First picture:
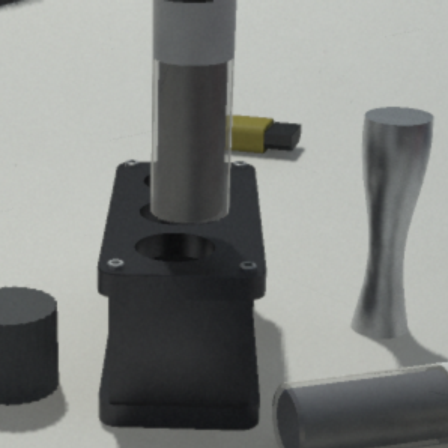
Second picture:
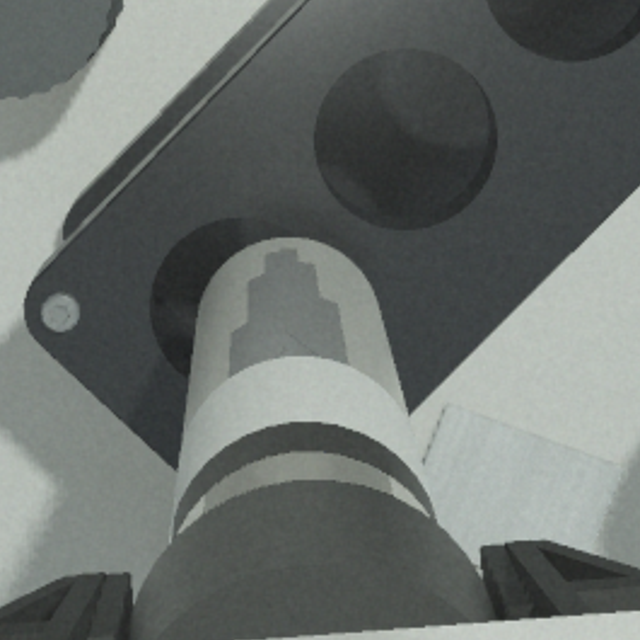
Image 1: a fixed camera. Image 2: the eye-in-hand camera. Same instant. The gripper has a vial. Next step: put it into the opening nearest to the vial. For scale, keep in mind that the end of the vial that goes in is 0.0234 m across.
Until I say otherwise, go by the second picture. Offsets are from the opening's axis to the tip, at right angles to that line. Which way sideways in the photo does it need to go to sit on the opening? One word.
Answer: left

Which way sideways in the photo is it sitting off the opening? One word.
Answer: right
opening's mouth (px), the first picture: (175, 246)
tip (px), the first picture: (189, 213)
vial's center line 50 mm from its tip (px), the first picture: (193, 47)
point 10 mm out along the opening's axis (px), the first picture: (175, 215)
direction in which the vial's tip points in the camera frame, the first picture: [0.02, 0.90, 0.44]
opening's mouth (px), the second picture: (240, 307)
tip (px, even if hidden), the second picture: (288, 325)
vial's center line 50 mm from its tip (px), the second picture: (300, 484)
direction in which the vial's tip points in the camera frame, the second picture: [-0.02, -0.10, 1.00]
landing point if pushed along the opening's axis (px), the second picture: (287, 304)
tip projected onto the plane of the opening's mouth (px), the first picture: (189, 241)

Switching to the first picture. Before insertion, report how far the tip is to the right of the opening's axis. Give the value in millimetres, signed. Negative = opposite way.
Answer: 4.2
